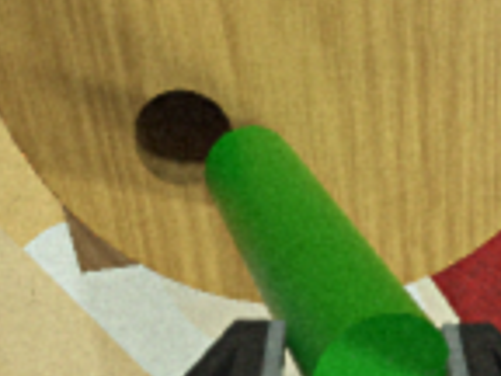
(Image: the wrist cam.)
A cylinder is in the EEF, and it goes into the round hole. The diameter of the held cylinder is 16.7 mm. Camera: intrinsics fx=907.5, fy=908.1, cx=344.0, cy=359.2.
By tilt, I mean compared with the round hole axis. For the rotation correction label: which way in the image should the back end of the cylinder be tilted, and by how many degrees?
Left, 11.1°
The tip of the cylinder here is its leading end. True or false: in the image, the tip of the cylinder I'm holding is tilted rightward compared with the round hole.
False
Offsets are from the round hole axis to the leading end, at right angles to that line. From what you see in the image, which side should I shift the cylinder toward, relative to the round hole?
The left
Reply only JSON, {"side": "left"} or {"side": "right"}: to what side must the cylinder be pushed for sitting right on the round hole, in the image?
{"side": "left"}
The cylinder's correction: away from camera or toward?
Toward the camera.
